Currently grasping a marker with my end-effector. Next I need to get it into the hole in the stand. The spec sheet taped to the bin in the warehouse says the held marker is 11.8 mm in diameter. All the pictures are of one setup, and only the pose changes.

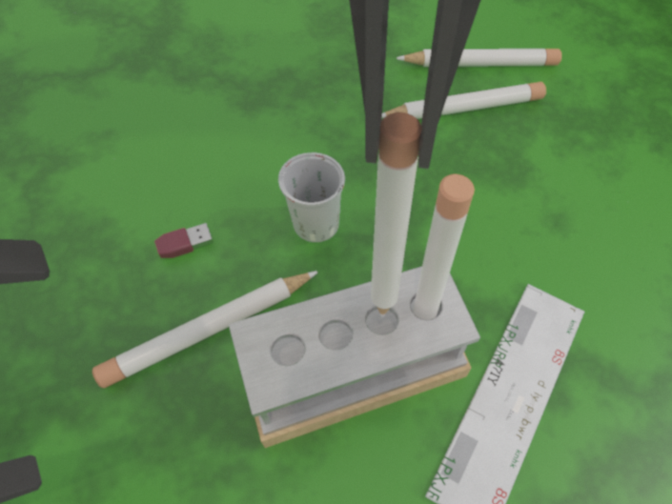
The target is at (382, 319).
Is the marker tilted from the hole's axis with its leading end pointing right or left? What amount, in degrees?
0°

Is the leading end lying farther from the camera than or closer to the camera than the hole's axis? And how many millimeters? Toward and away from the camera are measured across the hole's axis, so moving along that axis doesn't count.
2 mm farther

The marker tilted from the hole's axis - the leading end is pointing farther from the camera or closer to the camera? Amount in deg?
0°

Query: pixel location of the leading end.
(382, 315)

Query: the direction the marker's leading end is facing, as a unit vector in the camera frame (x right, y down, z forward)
[-0.07, 0.49, 0.87]

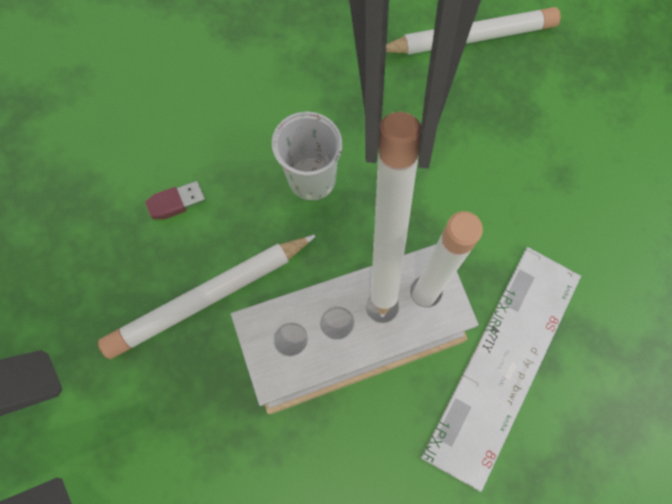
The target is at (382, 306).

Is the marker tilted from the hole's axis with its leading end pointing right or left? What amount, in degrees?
1° right

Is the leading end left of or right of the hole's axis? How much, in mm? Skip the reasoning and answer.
0 mm

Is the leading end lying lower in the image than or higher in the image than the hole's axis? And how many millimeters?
5 mm lower

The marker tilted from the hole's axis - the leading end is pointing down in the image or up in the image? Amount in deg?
14° down

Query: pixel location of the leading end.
(382, 315)

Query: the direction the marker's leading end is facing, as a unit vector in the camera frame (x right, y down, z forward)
[-0.07, 0.49, 0.87]

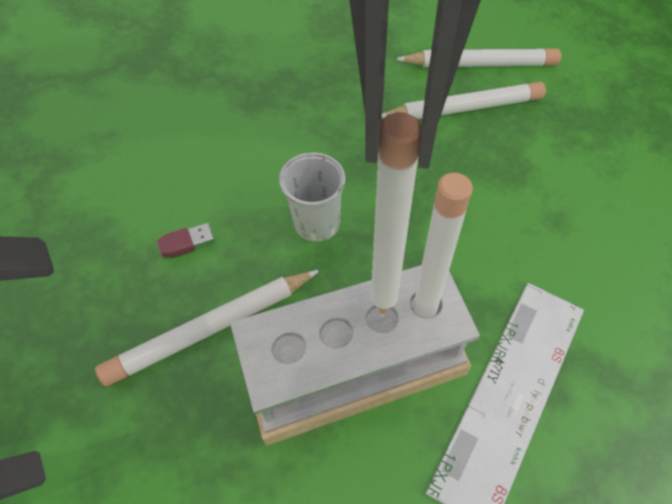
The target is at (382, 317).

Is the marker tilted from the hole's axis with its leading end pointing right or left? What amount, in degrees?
0°

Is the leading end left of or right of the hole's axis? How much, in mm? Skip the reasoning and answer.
0 mm

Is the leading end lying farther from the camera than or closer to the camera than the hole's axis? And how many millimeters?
0 mm

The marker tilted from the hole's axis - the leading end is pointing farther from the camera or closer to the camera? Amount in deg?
0°

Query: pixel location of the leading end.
(382, 315)

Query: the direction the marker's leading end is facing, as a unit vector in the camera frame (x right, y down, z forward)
[-0.07, 0.49, 0.87]

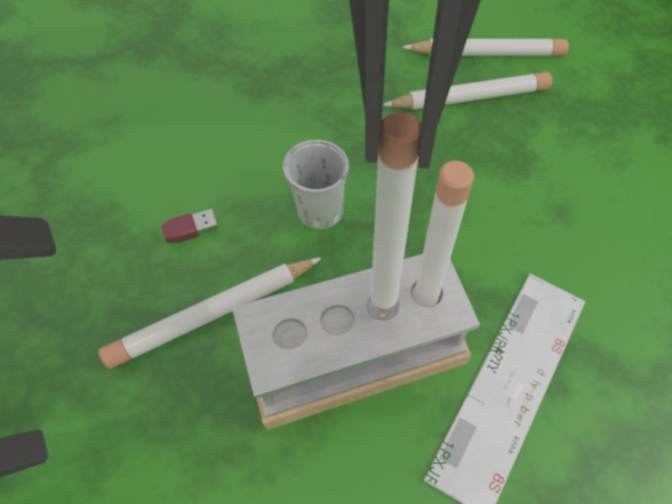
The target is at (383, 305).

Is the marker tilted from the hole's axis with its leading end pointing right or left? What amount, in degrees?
0°

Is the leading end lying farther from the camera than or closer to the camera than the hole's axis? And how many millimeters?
6 mm closer

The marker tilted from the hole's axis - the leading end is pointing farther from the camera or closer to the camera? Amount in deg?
1° closer

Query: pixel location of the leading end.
(382, 315)

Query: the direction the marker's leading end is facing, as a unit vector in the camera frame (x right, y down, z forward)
[-0.07, 0.49, 0.87]

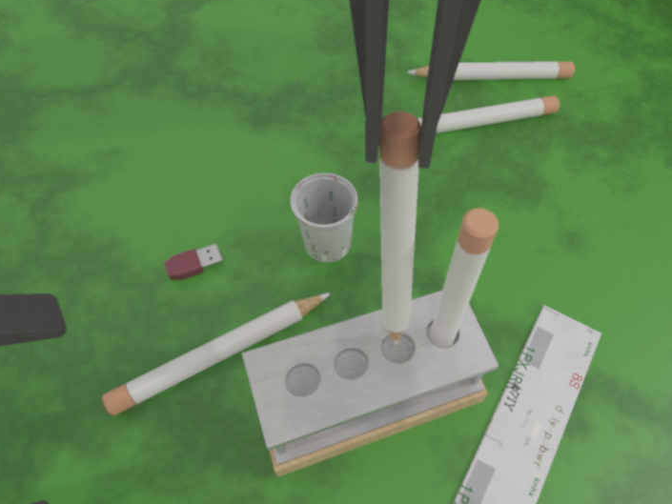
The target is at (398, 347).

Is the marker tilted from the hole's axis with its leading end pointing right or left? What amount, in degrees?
4° right

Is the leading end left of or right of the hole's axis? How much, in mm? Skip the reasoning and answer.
1 mm left

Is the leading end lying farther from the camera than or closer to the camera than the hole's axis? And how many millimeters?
1 mm farther

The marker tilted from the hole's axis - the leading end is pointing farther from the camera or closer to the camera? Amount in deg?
7° closer

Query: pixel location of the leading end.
(395, 343)

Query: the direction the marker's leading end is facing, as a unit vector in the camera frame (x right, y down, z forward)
[-0.02, 0.59, 0.81]

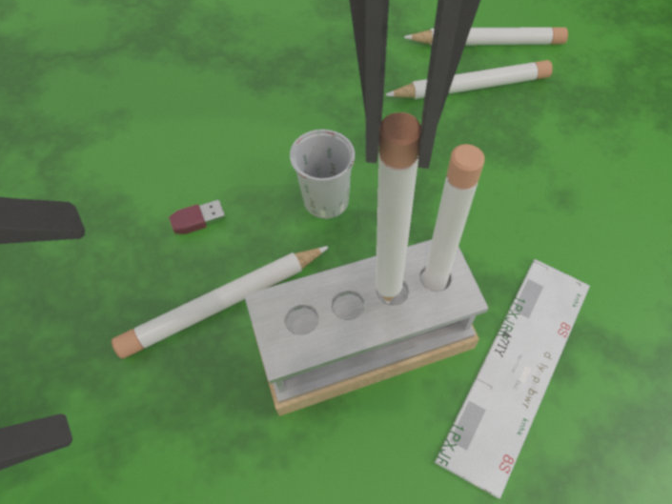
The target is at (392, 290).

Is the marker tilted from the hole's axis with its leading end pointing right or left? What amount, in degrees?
1° right

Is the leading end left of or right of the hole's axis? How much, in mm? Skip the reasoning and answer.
2 mm left

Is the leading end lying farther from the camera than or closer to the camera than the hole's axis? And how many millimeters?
7 mm closer

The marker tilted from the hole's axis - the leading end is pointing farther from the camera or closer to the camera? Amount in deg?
2° farther

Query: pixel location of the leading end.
(387, 302)

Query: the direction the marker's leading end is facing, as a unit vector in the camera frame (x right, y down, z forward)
[-0.06, 0.43, 0.90]

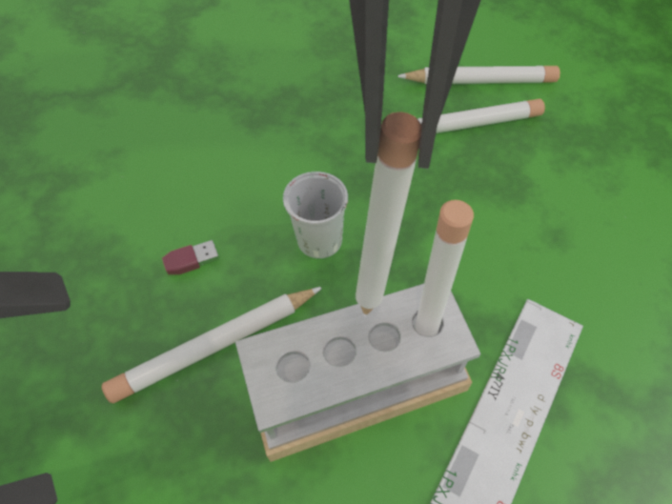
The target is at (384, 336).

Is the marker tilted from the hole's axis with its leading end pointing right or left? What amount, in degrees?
4° left

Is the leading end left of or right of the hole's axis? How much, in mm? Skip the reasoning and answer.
10 mm left

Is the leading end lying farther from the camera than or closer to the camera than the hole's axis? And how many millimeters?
5 mm farther

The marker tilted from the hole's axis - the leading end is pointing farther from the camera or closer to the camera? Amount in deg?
0°

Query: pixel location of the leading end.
(365, 315)

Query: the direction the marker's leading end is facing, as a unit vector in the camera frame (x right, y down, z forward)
[-0.14, 0.48, 0.86]

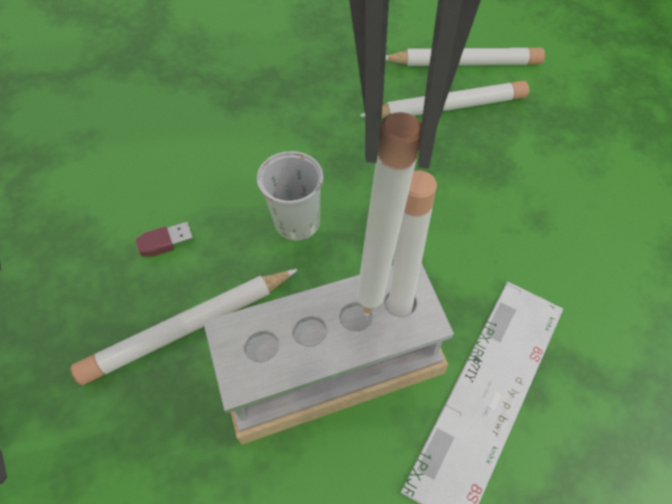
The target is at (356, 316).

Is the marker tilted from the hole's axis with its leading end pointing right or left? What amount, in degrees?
4° left

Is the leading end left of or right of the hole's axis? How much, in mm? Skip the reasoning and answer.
5 mm right

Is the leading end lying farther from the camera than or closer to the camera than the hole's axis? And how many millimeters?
1 mm closer

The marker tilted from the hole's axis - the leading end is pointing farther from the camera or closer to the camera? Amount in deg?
0°

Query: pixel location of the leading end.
(366, 315)

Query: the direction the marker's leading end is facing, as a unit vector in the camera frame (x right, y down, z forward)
[-0.14, 0.48, 0.87]
